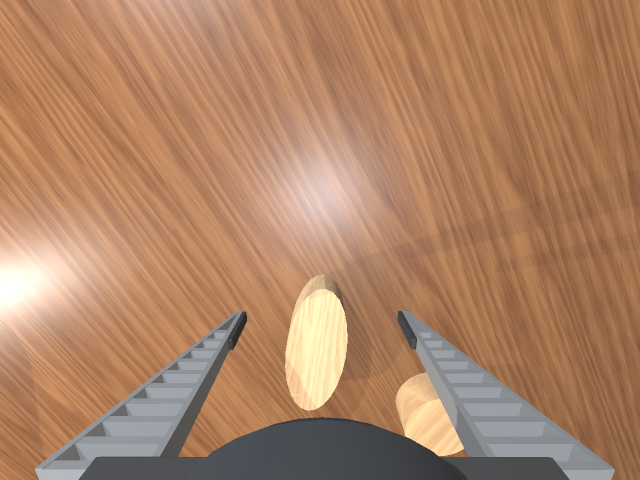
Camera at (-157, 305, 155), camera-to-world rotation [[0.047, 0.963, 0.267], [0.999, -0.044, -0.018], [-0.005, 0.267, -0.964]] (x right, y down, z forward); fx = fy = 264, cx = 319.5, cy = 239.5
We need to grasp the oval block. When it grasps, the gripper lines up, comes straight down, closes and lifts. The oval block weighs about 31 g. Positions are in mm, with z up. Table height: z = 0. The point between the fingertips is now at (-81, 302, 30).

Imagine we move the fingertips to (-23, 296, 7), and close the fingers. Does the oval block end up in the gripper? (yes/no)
yes

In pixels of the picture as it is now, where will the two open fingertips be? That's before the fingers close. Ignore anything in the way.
(256, 373) and (375, 373)

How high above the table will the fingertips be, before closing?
7 mm
